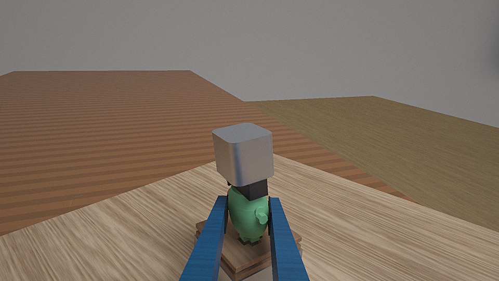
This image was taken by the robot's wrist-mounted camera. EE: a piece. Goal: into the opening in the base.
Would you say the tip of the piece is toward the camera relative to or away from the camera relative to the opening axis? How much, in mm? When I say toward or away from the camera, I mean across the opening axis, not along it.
toward, 1.8 mm

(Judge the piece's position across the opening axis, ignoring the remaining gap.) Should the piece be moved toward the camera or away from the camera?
away from the camera

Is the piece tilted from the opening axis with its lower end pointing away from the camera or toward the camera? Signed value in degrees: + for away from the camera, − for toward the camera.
+0.3

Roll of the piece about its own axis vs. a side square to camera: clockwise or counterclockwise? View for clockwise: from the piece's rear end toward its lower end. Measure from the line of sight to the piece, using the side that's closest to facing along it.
counterclockwise

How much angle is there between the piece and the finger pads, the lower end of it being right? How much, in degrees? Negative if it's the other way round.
+6.7

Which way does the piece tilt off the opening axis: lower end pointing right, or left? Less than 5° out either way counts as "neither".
right

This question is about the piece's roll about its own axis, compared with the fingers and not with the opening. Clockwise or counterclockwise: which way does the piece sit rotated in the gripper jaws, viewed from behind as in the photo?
Counterclockwise

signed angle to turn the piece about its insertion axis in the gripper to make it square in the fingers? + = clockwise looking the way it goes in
+28.9°
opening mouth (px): [250, 237]
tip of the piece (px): [250, 236]
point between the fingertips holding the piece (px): [248, 206]
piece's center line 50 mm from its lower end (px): [243, 162]
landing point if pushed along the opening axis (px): [250, 239]
